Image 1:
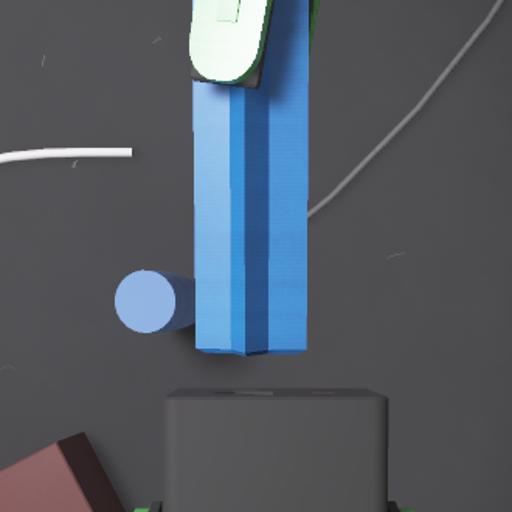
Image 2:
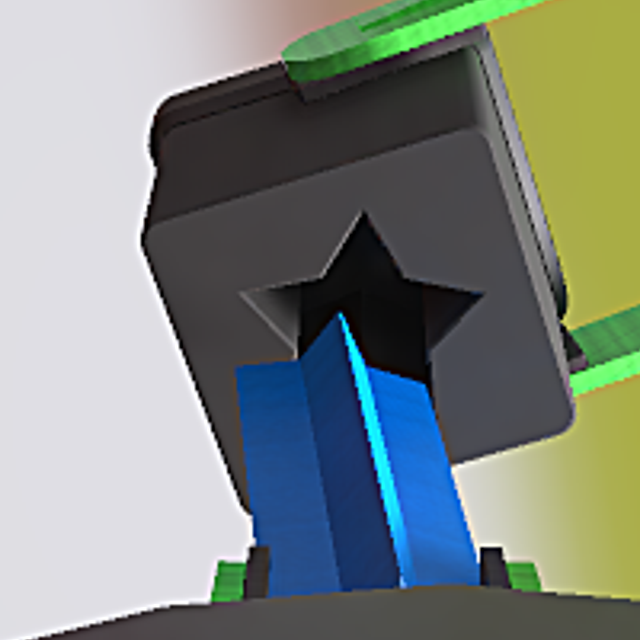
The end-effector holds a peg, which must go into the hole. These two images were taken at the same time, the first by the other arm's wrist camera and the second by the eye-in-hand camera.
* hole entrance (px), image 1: [273, 392]
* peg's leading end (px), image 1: [253, 351]
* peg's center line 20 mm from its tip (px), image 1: [253, 221]
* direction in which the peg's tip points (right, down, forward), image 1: [0.00, 0.98, 0.18]
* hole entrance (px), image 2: [362, 330]
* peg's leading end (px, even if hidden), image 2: [325, 401]
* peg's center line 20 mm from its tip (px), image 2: [344, 494]
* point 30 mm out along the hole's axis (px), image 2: [363, 473]
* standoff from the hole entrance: 6.2 mm
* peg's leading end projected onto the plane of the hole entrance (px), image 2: [326, 373]
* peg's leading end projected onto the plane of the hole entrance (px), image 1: [253, 391]

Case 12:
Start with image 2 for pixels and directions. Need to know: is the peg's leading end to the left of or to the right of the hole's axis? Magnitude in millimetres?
3.3 mm left

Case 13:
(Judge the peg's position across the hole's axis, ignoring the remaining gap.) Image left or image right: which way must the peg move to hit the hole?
Image right

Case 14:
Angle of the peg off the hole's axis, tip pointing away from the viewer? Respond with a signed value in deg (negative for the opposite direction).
2

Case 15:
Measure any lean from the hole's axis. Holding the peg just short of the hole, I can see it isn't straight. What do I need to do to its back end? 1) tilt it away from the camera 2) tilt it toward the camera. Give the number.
1

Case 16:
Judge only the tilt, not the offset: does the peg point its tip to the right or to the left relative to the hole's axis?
left

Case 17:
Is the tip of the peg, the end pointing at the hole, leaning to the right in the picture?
No

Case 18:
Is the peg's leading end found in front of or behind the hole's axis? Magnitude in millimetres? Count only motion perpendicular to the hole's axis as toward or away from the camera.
4.4 mm behind

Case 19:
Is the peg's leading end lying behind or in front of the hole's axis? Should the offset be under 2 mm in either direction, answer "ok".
behind

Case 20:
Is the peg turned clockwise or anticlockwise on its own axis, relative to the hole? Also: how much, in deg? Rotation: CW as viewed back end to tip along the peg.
8° clockwise
